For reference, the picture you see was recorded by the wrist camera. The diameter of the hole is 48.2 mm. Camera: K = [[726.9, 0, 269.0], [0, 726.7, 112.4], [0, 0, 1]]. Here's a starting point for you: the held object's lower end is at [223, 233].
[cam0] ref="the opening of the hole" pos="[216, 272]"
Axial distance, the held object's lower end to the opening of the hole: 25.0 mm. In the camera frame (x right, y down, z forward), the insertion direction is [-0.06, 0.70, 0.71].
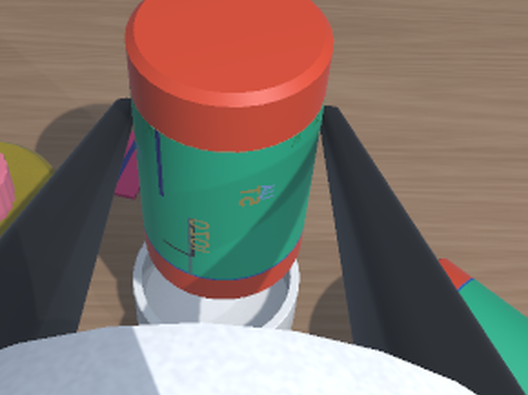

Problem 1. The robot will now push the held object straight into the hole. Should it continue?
No. Shift the held object 2.0 mm left and 2.6 mm to the far side. Then guide it straight in.

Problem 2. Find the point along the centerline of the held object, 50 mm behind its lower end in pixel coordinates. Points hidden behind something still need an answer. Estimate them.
[227, 117]

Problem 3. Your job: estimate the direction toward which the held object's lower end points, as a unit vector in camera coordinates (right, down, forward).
[-0.06, 0.70, 0.71]

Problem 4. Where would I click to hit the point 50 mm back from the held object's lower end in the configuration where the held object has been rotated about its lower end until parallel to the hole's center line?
[226, 116]

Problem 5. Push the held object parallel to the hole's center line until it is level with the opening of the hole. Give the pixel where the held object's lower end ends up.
[222, 279]
